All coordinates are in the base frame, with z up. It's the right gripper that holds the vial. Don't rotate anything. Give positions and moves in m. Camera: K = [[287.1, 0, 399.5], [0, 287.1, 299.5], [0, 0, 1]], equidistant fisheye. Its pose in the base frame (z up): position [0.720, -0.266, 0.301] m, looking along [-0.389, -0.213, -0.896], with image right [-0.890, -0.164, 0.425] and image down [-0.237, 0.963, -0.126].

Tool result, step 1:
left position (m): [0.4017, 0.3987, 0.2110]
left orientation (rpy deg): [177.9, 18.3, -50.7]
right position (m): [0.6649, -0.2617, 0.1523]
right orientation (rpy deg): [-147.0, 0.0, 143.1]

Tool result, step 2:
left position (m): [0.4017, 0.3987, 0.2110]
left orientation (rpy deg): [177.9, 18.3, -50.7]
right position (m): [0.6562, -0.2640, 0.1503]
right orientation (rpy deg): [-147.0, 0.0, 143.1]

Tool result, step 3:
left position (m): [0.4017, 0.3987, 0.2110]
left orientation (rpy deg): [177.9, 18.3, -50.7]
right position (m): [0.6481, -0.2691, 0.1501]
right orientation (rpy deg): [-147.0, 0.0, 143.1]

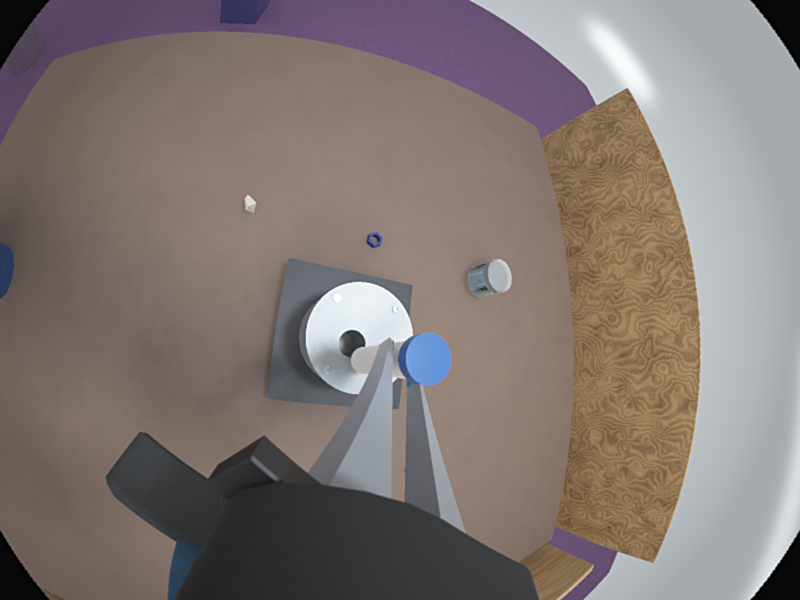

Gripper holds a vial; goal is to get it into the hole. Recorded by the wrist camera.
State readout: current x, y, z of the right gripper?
[0.6481, -0.2691, 0.1501]

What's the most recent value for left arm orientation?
[177.9, 18.3, -50.7]

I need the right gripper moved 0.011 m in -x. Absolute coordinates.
[0.6371, -0.2691, 0.1501]
